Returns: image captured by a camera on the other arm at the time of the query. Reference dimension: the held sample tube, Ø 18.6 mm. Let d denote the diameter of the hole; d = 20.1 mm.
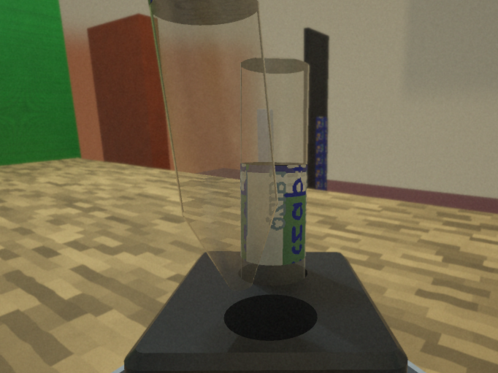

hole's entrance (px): (271,314)
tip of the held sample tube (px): (241,285)
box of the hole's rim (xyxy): [223, 294, 317, 340]
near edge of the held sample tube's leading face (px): (240,290)
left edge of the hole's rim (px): (224,316)
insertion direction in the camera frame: [-0.01, 0.99, 0.12]
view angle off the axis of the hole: 63°
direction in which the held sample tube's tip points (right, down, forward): [0.09, 0.98, 0.20]
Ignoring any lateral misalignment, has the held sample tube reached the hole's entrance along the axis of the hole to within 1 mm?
no
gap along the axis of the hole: 0.76 cm
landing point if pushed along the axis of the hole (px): (241,320)
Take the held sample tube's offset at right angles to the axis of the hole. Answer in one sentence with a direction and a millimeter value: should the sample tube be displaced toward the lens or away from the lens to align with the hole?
It should be displaced 2.0 mm away from the lens.
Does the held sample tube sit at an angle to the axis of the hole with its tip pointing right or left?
right
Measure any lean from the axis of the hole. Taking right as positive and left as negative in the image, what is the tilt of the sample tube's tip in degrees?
6°
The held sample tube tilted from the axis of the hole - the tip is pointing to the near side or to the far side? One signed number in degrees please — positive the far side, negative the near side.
+4
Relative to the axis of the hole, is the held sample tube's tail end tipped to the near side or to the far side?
near side
